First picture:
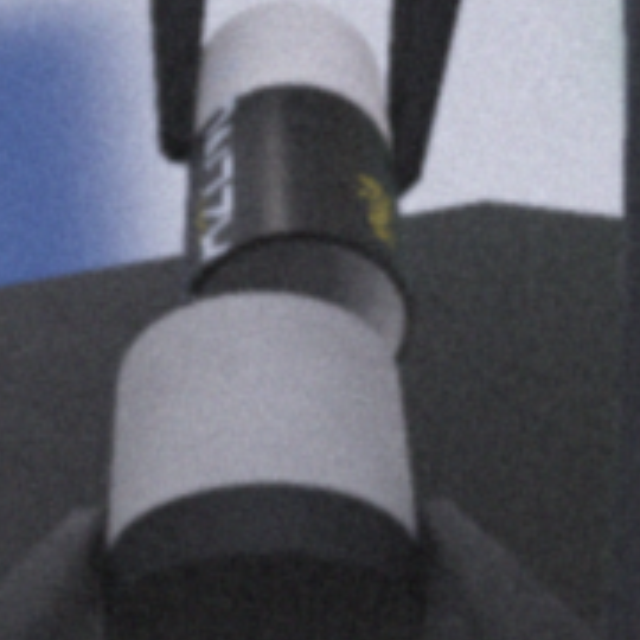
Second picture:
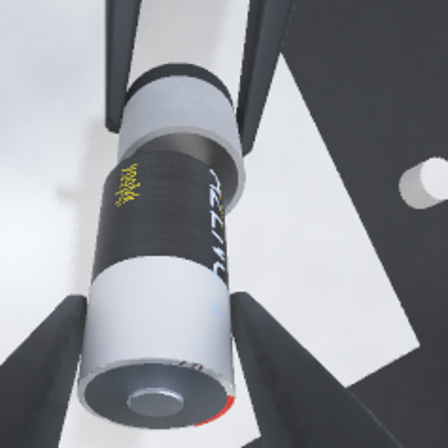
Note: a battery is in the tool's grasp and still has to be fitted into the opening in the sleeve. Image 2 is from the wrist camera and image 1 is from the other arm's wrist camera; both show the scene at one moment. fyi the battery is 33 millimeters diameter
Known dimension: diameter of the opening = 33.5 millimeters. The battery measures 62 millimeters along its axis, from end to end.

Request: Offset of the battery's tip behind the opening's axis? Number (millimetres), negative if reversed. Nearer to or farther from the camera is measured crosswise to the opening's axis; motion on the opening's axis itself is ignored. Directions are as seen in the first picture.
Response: -1.2
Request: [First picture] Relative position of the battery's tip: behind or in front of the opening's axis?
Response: in front
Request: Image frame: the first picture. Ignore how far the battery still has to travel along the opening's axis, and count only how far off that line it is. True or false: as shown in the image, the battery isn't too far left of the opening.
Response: True
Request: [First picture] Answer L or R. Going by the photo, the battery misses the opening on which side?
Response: R
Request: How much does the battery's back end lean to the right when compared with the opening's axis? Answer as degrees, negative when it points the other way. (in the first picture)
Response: 0
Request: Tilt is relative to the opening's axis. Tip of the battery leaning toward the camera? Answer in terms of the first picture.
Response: Yes
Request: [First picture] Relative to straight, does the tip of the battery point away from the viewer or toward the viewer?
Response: toward
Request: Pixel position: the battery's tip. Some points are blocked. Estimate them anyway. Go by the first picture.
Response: [297, 328]
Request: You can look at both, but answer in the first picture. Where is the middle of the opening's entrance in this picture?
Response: [258, 392]
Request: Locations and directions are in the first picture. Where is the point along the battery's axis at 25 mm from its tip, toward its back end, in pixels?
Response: [292, 218]
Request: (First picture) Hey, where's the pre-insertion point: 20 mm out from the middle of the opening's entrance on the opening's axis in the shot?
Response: [255, 285]
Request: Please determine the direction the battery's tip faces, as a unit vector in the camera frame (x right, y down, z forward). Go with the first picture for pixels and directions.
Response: [0.02, 0.78, -0.62]
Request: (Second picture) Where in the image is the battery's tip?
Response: [163, 197]
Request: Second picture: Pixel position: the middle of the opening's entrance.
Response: [180, 183]
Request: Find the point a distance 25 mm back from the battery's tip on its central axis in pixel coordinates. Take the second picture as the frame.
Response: [160, 267]
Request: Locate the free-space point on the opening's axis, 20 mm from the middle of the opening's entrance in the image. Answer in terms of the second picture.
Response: [182, 228]
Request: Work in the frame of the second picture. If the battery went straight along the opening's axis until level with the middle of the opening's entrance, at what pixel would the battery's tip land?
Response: [162, 175]
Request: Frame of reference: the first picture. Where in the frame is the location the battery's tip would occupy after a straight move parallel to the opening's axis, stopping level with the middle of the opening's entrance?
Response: [300, 384]
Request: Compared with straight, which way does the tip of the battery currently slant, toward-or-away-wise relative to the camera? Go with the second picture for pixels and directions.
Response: Toward the camera
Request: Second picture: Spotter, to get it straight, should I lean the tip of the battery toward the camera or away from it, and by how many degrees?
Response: Away from the camera, 5°
